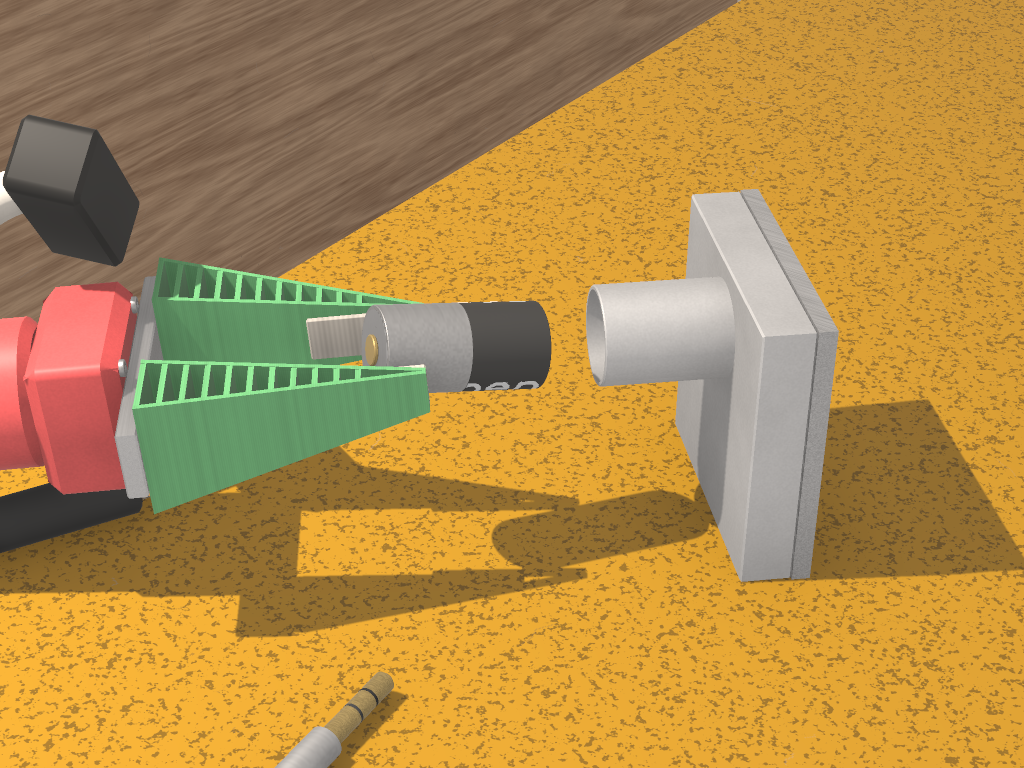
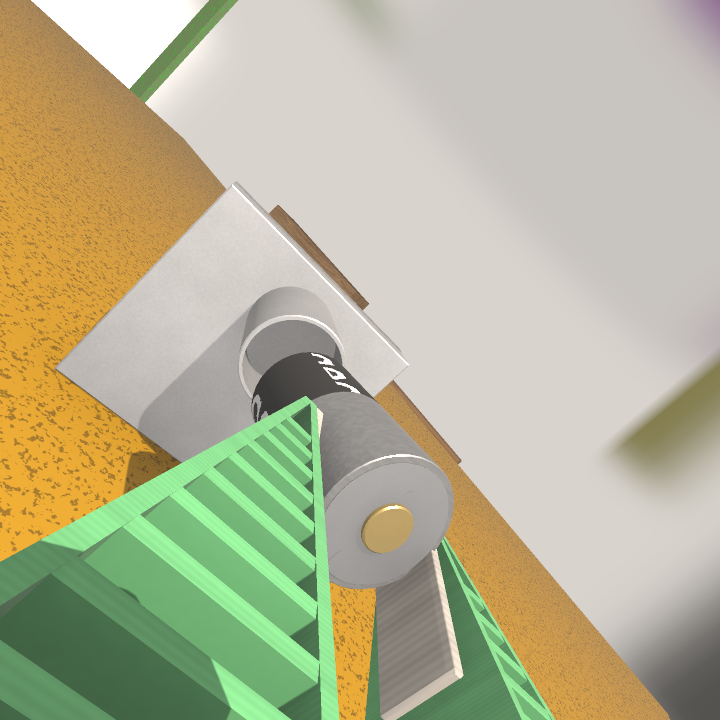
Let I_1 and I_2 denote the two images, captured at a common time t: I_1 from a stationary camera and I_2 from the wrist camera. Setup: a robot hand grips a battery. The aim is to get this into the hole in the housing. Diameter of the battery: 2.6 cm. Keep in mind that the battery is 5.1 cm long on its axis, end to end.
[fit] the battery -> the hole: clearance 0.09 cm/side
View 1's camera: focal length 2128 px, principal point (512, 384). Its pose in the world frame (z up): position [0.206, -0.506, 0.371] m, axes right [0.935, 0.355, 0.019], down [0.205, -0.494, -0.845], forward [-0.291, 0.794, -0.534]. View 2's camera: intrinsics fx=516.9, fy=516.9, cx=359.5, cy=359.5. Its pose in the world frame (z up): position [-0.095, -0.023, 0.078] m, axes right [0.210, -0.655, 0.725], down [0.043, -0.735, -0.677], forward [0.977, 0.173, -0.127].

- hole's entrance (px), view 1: (595, 335)
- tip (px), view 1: (535, 344)
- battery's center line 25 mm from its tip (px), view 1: (455, 347)
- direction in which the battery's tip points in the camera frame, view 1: [0.93, -0.04, 0.36]
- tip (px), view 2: (303, 401)
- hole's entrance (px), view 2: (293, 367)
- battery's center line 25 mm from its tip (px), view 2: (336, 450)
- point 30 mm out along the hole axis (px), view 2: (296, 414)
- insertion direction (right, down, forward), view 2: [-0.15, -0.33, 0.93]
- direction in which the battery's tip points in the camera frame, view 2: [-0.36, -0.34, 0.87]
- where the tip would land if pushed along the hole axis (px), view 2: (300, 374)
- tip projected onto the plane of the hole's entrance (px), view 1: (597, 340)
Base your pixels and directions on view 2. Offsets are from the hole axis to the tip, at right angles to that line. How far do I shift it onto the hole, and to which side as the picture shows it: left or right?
2.0 mm to the left
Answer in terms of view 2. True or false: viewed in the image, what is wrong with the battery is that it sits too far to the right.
True
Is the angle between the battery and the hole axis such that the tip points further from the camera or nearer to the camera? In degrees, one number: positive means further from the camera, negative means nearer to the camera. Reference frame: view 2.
-2
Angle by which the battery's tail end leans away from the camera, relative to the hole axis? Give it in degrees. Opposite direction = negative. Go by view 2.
2
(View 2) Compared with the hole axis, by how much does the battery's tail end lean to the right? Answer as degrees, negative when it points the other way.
13
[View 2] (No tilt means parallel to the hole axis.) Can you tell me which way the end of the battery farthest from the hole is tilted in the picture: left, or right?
Right
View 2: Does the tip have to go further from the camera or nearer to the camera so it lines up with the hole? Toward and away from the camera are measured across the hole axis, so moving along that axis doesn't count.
nearer
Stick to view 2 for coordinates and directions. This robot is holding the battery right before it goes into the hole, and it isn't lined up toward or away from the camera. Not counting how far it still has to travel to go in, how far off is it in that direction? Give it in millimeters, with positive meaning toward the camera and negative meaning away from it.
-2.1 mm
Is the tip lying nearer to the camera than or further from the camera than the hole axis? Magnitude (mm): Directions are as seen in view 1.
2.6 mm nearer
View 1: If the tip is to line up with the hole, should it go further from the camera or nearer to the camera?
further
